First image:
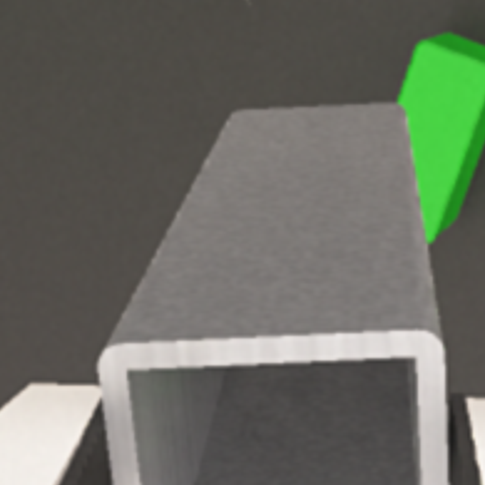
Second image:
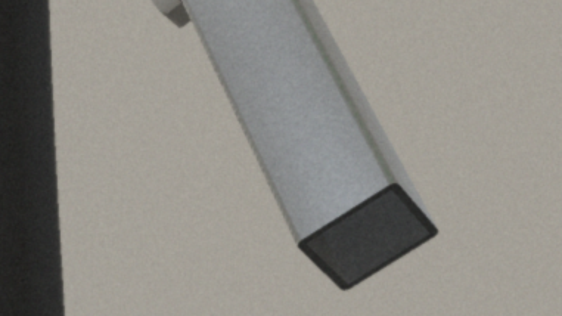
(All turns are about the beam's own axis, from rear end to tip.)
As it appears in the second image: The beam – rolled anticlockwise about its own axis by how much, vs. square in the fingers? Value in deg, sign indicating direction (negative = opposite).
-5
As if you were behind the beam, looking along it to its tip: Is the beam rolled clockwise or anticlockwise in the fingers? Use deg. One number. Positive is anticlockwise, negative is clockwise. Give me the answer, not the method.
+5
